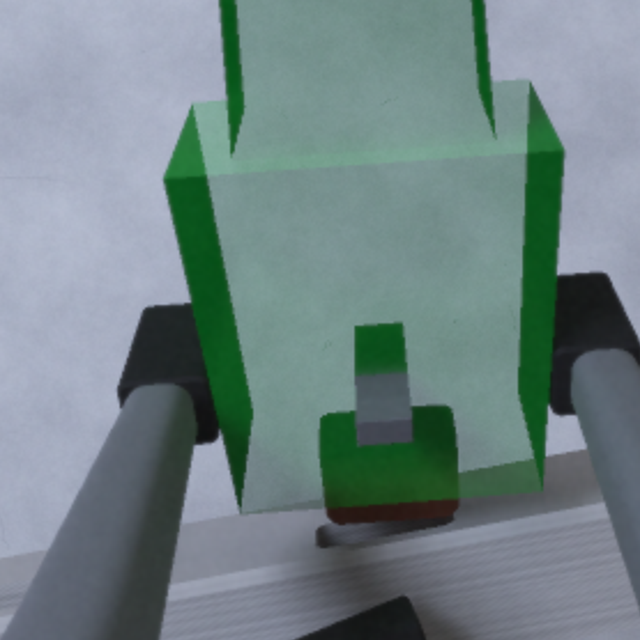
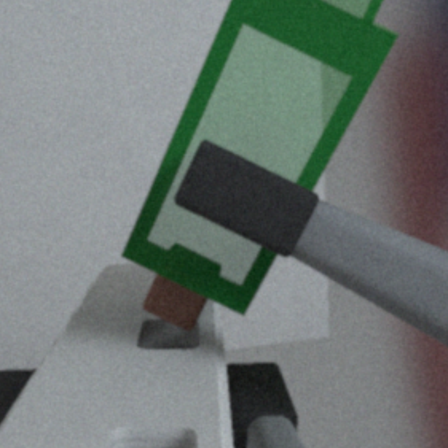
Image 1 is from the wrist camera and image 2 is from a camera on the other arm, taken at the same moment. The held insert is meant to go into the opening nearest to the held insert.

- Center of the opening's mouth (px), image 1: (383, 524)
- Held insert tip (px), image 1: (392, 497)
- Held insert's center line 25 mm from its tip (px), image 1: (379, 338)
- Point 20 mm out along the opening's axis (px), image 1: (357, 377)
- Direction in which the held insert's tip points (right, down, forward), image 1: [0.06, 0.88, 0.46]
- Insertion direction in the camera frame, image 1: [0.17, 0.98, 0.05]
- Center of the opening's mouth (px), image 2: (169, 333)
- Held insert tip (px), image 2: (169, 312)
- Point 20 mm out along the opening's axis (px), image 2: (169, 221)
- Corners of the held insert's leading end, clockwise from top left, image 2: (151, 294), (195, 315), (190, 332), (141, 308)
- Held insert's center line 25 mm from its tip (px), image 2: (232, 184)
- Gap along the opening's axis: 3.4 mm
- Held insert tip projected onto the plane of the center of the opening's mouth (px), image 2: (169, 330)
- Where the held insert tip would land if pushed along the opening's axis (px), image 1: (396, 522)
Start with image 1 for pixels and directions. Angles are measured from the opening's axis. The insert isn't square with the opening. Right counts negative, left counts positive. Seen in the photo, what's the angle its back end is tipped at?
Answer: -4°
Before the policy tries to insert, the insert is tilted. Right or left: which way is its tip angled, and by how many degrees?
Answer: Left, 4 degrees
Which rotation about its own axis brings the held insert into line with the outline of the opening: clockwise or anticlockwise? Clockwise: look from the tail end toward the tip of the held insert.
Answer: Anticlockwise
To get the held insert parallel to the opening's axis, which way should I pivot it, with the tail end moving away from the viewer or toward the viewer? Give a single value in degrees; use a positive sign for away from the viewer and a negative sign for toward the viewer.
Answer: +25
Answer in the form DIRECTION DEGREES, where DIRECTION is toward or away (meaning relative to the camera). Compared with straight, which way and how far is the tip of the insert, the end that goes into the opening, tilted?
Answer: away 25
